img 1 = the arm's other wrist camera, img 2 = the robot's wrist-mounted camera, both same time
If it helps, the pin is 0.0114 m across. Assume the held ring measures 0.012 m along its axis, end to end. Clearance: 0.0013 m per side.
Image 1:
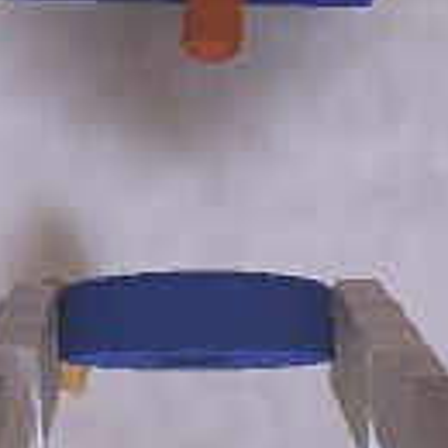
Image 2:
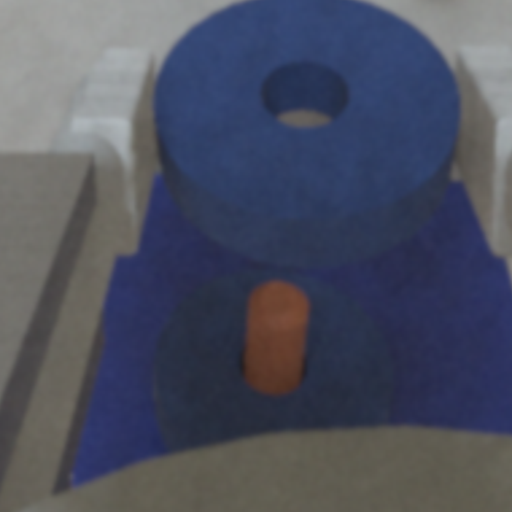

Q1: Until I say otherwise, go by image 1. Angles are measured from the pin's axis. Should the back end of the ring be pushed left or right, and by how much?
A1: Left, 4°
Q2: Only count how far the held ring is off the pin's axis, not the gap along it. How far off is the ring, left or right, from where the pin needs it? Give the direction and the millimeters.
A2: 1.0 mm left
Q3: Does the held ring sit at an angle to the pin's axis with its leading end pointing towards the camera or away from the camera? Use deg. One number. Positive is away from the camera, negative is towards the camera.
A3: 7
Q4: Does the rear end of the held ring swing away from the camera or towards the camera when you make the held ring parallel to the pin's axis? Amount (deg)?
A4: 7 deg away
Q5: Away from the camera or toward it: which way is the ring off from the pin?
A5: toward
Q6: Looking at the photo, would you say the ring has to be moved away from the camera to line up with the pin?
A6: Yes
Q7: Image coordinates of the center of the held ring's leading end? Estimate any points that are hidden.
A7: (193, 293)
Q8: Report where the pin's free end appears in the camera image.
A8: (210, 58)
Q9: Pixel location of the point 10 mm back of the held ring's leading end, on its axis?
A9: (194, 348)
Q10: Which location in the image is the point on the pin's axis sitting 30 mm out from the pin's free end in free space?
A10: (202, 215)
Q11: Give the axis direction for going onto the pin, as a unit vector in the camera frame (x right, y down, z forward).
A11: [0.06, -0.99, 0.10]
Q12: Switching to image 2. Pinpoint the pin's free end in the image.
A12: (279, 298)
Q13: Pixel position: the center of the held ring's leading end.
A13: (303, 142)
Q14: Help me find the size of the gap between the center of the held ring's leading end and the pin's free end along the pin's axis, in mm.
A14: 44.5
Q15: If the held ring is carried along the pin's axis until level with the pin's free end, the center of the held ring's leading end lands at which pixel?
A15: (285, 315)
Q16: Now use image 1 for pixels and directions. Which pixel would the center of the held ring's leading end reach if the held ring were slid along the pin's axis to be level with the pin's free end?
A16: (205, 52)
